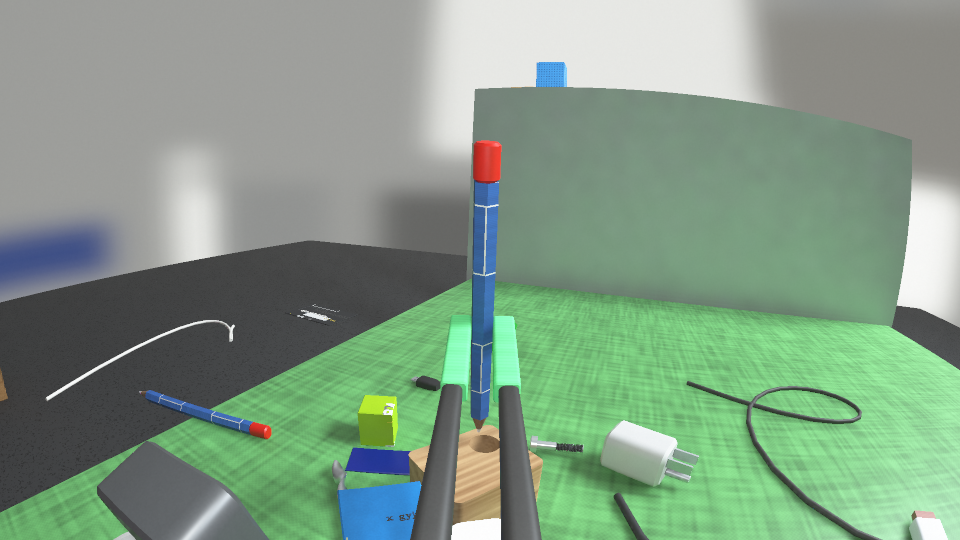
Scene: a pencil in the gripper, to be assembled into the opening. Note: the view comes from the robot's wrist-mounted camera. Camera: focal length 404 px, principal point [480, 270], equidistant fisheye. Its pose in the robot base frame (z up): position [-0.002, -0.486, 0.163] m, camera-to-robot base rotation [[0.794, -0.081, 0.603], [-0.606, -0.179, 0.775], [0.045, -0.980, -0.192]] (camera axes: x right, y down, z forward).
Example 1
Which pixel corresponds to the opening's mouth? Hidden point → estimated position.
[484, 443]
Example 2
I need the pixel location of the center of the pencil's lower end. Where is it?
[478, 431]
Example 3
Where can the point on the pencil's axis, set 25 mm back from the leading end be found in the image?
[479, 397]
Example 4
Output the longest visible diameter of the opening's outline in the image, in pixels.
32
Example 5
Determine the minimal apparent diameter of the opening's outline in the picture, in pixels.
18
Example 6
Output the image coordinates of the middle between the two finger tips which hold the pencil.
[482, 324]
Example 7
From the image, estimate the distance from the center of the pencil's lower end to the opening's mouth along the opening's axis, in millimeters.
5
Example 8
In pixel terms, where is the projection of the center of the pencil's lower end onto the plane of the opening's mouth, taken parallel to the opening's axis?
[478, 439]
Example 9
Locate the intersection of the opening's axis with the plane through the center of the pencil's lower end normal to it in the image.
[485, 436]
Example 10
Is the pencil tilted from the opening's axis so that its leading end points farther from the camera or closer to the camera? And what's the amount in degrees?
14 degrees farther
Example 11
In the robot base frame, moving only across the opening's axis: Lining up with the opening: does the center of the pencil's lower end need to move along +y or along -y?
-y
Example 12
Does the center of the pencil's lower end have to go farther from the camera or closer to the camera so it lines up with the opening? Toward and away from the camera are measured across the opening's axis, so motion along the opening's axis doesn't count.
closer
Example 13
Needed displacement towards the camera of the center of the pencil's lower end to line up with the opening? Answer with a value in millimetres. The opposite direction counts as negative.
+4
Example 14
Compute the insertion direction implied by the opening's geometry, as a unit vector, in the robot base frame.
[0.00, 0.00, -1.00]
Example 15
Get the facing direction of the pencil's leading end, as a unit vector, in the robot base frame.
[0.17, 0.18, -0.97]
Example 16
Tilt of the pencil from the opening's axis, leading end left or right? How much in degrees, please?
1 degree right
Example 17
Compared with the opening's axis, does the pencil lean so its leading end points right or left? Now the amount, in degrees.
1 degree right
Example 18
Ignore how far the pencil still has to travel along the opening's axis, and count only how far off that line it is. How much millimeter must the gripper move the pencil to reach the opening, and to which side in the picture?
3 mm to the right
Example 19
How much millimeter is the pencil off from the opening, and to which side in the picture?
3 mm to the left
